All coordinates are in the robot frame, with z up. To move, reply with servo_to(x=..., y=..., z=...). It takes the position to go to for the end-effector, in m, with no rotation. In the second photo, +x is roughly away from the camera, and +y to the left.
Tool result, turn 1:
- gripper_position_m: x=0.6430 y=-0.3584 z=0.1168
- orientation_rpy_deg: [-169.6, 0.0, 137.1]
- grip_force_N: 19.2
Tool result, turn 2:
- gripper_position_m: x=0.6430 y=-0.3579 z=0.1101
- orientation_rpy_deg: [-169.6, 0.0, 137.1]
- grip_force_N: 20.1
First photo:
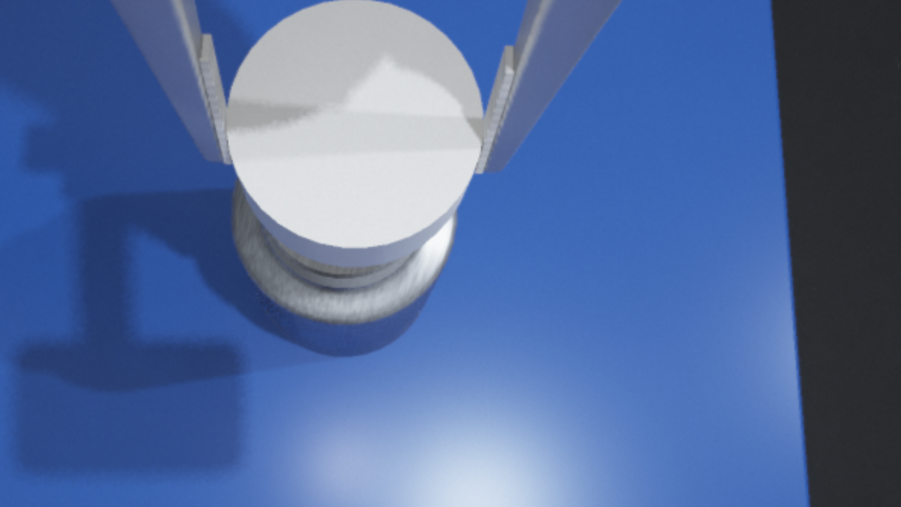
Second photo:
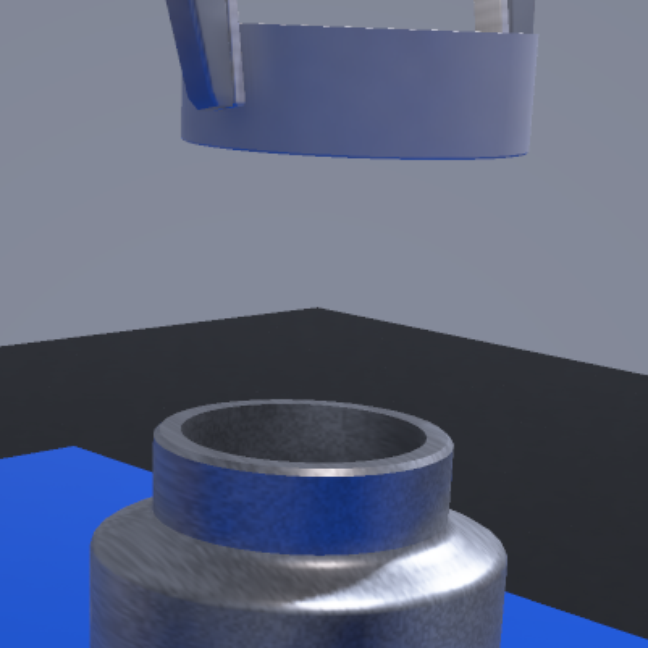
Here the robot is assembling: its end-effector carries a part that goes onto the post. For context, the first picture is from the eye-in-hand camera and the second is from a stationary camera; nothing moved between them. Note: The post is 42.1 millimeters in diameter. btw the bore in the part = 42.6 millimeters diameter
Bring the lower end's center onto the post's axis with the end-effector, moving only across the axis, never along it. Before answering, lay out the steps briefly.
Now at x=0.6430 y=-0.3579 z=0.1101
Move by x=0.0021 y=0.0053 z=0.0000
x: 0.6430 + 0.0021 = 0.6451
y: -0.3579 + 0.0053 = -0.3526
z: 0.1101 + 0.0000 = 0.1101
Answer: servo_to(x=0.6451, y=-0.3526, z=0.1101)
